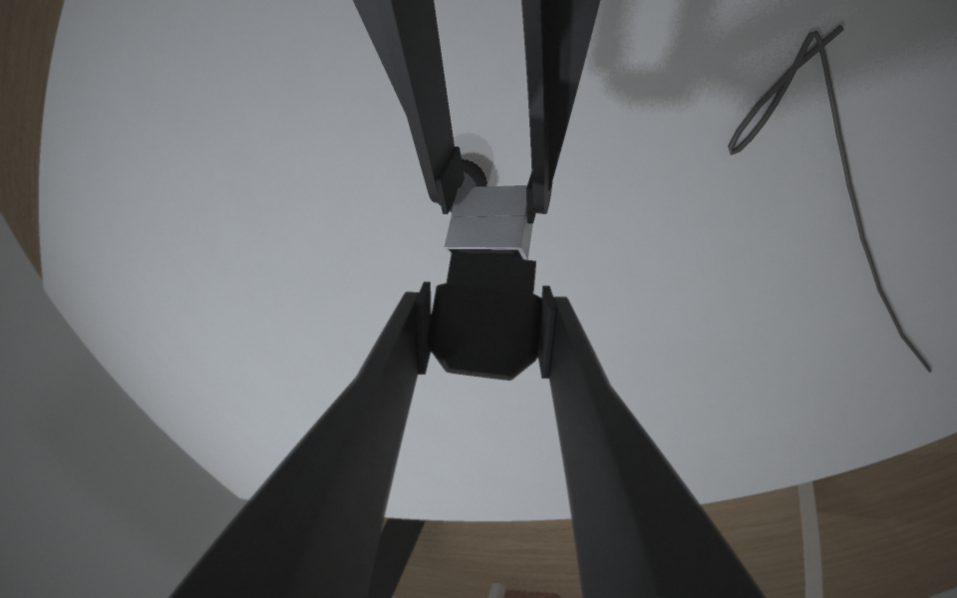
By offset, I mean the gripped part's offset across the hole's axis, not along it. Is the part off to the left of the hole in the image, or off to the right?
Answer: It's off to the right.
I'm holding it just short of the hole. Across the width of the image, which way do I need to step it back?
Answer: To the left.
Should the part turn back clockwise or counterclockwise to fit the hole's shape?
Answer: counterclockwise
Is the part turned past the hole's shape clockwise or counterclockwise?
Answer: clockwise
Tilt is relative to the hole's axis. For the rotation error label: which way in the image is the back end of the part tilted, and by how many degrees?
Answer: Right, 2.5°
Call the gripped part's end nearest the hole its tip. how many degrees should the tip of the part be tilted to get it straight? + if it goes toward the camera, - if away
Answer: +2.9°
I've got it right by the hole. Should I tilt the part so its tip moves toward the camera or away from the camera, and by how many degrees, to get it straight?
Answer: Tip toward the camera, 2.9°
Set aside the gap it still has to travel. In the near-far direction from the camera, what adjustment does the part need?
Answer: Move it farther from the camera.
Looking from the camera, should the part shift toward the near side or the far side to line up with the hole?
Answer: Far side
